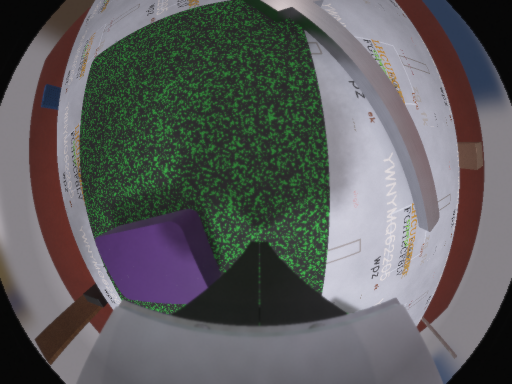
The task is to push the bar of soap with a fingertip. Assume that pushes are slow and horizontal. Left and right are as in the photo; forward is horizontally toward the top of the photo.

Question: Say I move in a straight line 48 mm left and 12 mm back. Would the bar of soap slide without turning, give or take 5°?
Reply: Yes

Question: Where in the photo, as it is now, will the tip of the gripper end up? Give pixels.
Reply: [188, 255]

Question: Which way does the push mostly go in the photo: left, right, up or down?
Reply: left

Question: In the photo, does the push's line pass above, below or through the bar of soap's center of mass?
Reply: Through it
